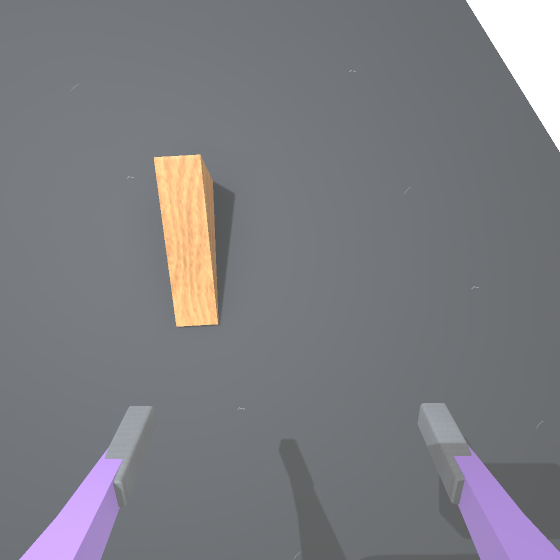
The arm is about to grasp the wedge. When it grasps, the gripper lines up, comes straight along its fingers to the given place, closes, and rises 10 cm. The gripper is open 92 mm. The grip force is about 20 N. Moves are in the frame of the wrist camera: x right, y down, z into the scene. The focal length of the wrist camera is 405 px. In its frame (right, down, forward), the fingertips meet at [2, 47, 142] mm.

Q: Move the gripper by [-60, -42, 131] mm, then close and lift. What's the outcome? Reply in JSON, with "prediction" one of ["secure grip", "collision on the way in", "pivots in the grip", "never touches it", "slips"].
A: {"prediction": "secure grip"}
